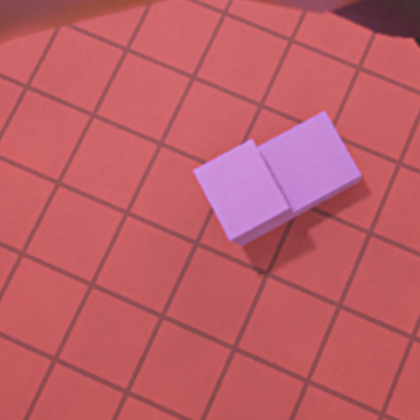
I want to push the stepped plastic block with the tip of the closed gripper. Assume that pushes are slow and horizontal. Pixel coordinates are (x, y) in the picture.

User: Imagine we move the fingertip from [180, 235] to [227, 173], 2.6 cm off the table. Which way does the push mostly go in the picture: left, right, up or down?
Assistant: up

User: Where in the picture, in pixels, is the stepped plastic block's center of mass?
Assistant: [271, 183]

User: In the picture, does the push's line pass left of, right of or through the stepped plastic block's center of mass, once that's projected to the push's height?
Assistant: Left of it

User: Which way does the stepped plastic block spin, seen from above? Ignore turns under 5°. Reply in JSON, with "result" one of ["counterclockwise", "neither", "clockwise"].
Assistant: {"result": "clockwise"}
